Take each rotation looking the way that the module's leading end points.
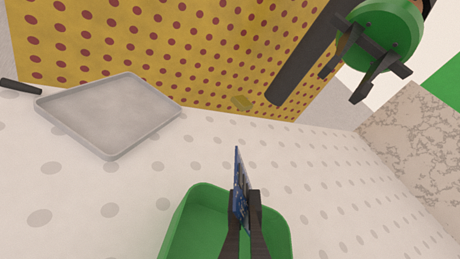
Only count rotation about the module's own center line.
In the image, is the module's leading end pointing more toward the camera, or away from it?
Away
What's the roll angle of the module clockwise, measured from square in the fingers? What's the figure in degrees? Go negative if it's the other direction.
-10
